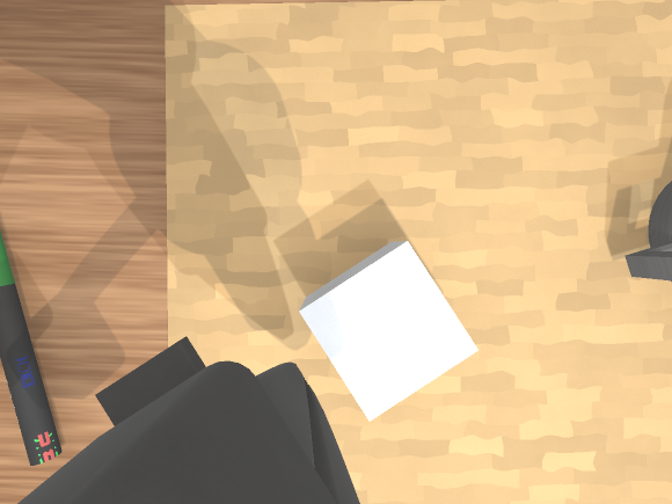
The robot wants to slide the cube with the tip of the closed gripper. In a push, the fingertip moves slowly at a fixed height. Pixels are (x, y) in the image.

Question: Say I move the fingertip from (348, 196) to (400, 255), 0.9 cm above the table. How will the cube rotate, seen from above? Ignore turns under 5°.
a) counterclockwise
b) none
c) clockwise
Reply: c
